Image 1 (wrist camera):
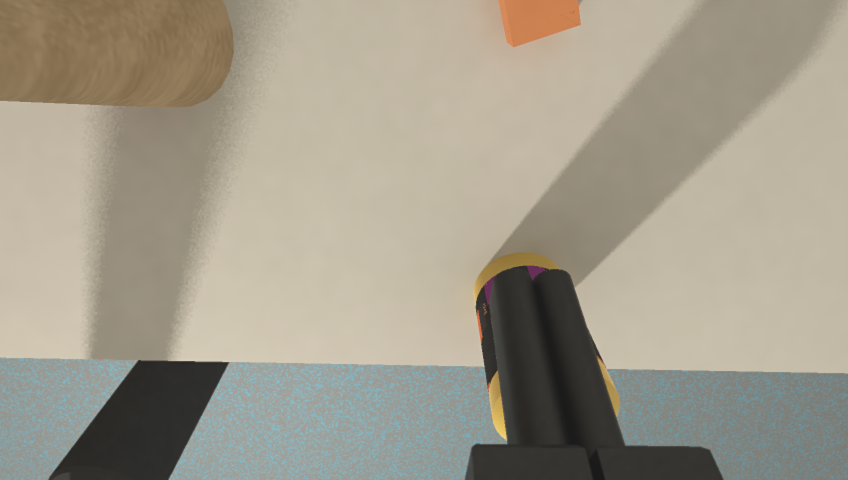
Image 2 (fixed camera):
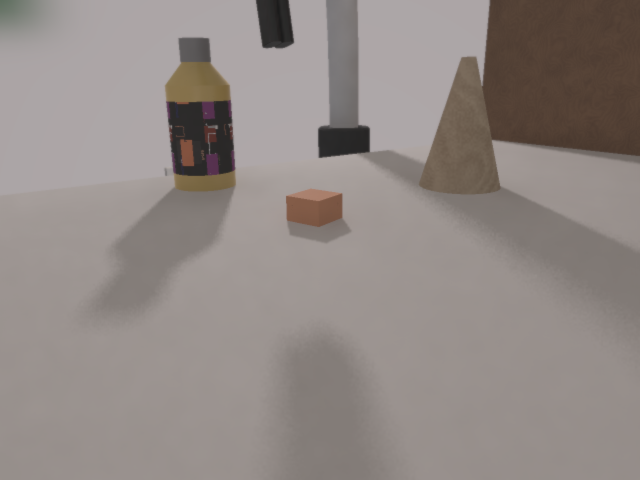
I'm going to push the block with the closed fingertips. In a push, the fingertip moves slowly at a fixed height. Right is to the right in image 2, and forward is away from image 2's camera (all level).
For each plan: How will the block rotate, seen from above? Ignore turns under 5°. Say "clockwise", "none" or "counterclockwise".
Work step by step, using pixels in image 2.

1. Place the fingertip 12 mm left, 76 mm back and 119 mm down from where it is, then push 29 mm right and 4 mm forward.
Center of mass: (314, 206)
Path: (259, 210) to (299, 209)
The line of the push goes through the center of mass.
That leaves almost no lever to turn it.
Answer: none
